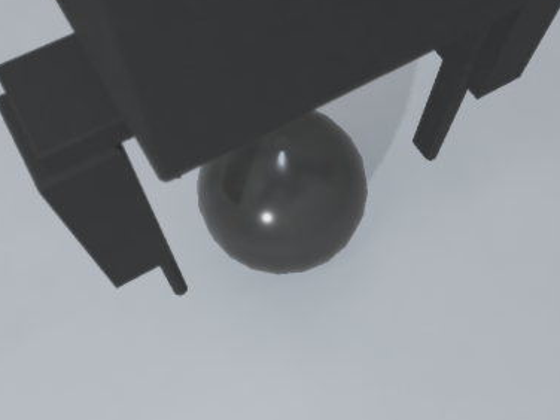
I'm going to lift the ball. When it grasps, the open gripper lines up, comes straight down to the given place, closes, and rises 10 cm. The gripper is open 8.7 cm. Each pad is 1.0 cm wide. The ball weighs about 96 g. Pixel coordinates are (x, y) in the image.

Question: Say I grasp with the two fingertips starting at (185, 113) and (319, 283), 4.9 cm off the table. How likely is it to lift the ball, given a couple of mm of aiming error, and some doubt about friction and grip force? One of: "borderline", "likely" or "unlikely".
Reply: borderline
